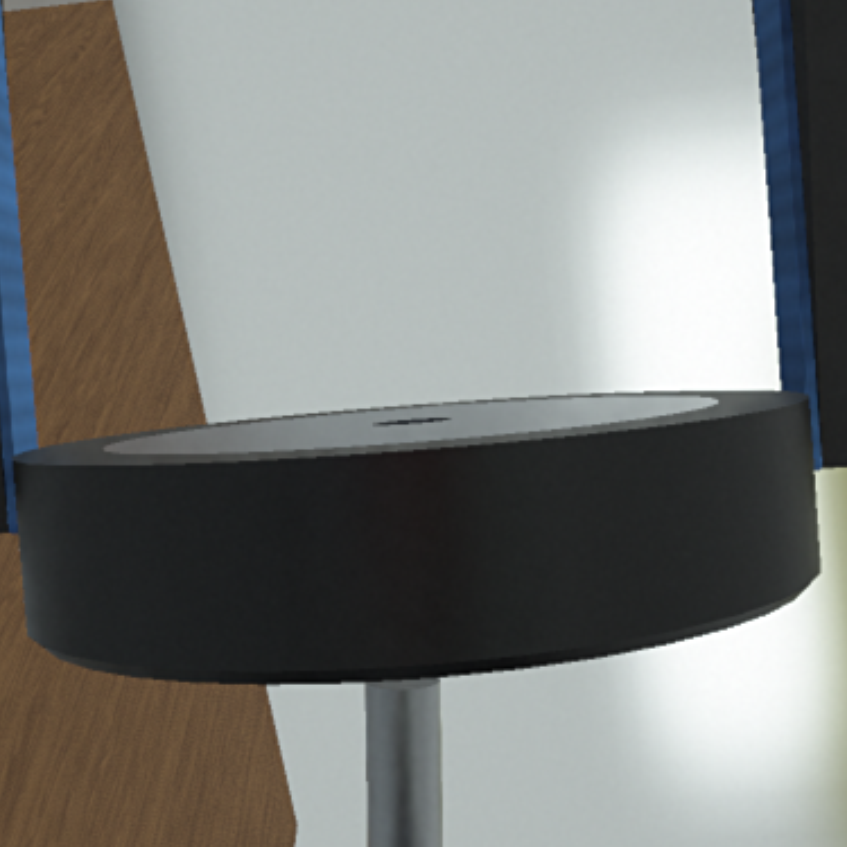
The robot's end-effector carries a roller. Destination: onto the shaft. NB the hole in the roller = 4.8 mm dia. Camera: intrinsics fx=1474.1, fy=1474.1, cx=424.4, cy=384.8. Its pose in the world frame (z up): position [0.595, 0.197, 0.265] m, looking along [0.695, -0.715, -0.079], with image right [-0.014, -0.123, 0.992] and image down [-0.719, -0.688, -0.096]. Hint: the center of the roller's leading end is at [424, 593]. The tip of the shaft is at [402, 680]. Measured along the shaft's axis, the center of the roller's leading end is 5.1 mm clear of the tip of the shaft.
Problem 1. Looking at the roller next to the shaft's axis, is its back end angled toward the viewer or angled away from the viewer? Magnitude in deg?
0 degrees
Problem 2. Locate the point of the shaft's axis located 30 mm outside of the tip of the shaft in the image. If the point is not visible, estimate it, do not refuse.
[394, 172]
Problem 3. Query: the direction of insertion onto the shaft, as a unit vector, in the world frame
[-0.70, -0.71, -0.08]
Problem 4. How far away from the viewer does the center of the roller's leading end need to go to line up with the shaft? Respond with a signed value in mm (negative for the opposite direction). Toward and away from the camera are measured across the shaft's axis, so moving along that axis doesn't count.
-1
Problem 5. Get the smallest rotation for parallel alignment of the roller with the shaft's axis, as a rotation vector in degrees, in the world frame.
[3, -2, -1]
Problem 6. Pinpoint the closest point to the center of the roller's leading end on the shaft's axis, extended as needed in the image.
[401, 595]
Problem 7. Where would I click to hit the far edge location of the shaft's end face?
[402, 672]
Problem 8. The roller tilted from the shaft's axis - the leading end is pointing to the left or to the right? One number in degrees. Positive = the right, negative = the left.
4
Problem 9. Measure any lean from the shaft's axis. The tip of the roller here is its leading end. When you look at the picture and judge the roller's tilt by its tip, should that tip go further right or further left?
The tip should go further left.
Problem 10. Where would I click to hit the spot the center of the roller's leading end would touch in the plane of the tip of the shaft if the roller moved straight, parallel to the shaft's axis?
[425, 678]
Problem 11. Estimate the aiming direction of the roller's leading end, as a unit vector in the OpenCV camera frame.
[0.08, 1.00, 0.03]
